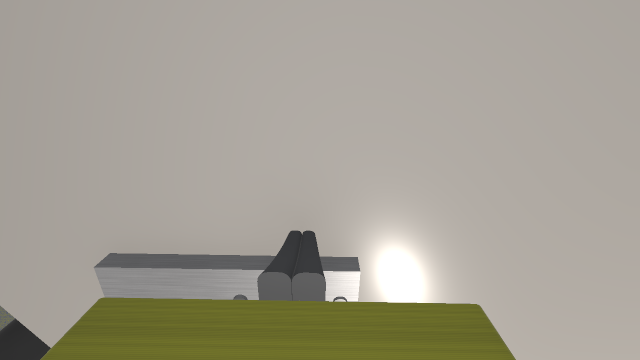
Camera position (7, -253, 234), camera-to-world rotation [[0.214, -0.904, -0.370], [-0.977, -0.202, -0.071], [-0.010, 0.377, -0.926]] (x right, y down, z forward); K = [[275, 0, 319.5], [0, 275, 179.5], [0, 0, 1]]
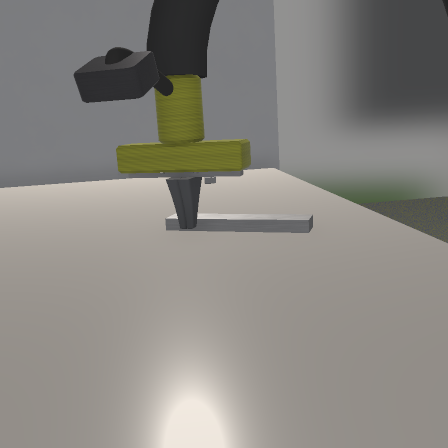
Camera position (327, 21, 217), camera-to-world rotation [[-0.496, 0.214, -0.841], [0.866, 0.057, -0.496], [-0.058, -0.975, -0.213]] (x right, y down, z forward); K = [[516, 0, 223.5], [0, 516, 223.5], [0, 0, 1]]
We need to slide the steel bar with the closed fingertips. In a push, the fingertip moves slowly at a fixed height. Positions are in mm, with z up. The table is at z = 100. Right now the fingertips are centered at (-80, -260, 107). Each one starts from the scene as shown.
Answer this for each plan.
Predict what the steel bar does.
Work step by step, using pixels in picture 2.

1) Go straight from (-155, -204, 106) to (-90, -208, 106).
Center of mass: (237, 222)
Path: (272, 216) to (240, 230)
Looking along the push, its line passes 20 mm left of the center of mass.
Pushing on the left turns it clockwise.
Answer: It slides, and turns clockwise by about 35° (seen from above).

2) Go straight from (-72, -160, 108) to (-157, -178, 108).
Center of mass: (237, 222)
Path: (278, 236) to (296, 215)
Looking along the push, its line passes 55 mm right of the center of mass.
Pushing on the right turns it counterclockwise.
Answer: It slides, and turns counterclockwise by about 30° (seen from above).

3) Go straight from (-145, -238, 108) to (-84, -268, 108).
Center of mass: (237, 222)
Path: (239, 214) to (184, 225)
Looking along the push, its line passes 23 mm right of the center of mass.
Pushing on the right turns it counterclockwise.
Answer: It slides, and turns counterclockwise by about 25° (seen from above).

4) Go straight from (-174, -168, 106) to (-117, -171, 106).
Center of mass: (237, 222)
Path: (311, 214) to (287, 226)
Looking along the push, its line passes 54 mm left of the center of mass.
Pushing on the left turns it clockwise.
Answer: It slides, and turns clockwise by about 20° (seen from above).

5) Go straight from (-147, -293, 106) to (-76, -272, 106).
Center of mass: (237, 222)
Path: (196, 213) to (176, 228)
Looking along the push, its line passes 57 mm right of the center of mass.
Pushing on the right turns it counterclockwise.
Answer: It slides, and turns counterclockwise by about 30° (seen from above).

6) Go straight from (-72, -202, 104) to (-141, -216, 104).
Center of mass: (237, 222)
Path: (237, 236) to (256, 220)
Looking along the push, its line passes 14 mm right of the center of mass.
Pushing on the right turns it counterclockwise.
Answer: It slides, and turns counterclockwise by about 30° (seen from above).

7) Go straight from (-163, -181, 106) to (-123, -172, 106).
Center of mass: (237, 222)
Path: (296, 215) to (288, 224)
Looking along the push, its line passes 53 mm left of the center of mass.
Pushing on the left turns it clockwise.
Answer: It slides, and turns clockwise by about 15° (seen from above).

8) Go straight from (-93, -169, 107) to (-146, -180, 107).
Center of mass: (237, 222)
Path: (278, 230) to (290, 218)
Looking along the push, its line passes 50 mm right of the center of mass.
Pushing on the right turns it counterclockwise.
Answer: It slides, and turns counterclockwise by about 25° (seen from above).
